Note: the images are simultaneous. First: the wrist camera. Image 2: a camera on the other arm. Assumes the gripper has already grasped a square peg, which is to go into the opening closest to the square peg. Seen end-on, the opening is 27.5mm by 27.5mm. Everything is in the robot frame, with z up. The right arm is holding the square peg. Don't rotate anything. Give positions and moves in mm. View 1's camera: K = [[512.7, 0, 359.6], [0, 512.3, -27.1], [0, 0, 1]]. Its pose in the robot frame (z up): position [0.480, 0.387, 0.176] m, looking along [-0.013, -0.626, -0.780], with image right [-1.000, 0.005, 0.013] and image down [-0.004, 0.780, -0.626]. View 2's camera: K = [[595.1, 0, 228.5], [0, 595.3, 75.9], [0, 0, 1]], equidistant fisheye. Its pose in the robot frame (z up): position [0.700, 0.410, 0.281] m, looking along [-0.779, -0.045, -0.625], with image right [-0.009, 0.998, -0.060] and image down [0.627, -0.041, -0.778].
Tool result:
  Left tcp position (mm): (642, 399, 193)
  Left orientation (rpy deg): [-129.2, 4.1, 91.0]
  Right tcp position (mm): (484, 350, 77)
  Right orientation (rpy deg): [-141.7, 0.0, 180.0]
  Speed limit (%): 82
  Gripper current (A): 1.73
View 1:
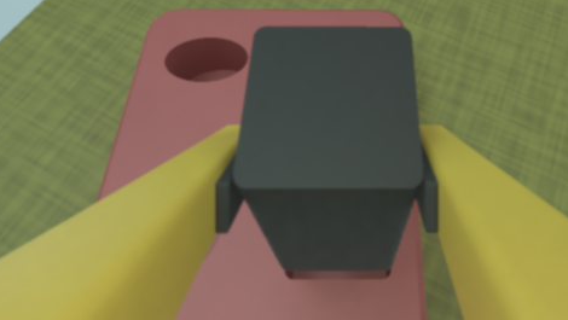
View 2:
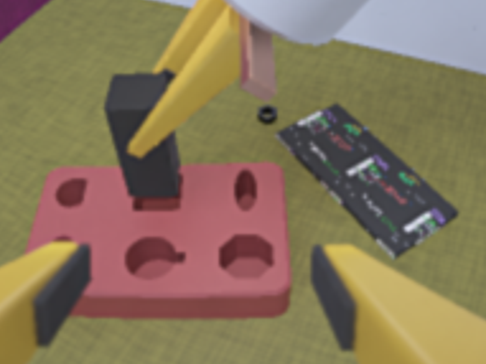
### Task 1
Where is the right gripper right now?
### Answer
(484, 350, 77)
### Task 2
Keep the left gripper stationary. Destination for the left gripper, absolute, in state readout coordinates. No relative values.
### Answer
(642, 399, 193)
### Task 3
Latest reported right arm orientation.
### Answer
[-141.7, 0.0, 180.0]
